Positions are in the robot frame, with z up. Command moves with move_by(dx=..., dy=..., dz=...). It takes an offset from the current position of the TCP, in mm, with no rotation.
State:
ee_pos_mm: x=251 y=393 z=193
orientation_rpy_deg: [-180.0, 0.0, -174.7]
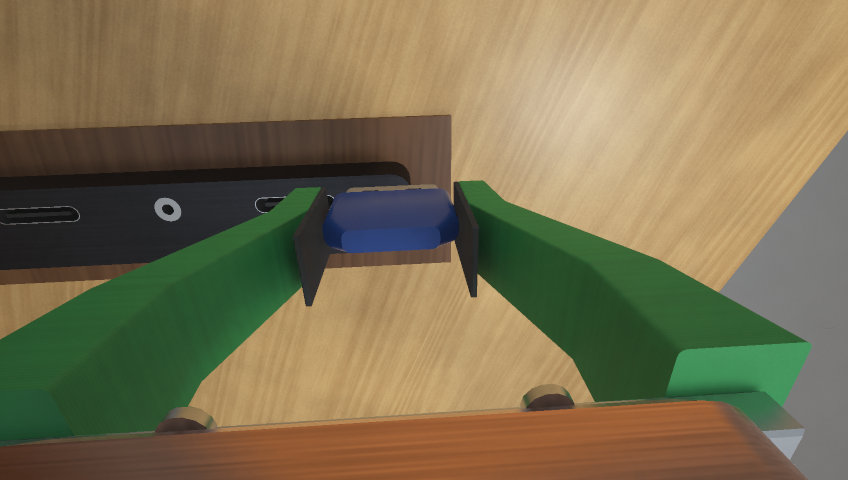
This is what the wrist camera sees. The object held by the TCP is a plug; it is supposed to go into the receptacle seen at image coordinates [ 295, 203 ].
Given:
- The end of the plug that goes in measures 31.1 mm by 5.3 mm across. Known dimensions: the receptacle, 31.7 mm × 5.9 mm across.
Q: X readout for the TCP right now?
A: 251
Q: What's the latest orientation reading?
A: [-180.0, 0.0, -174.7]
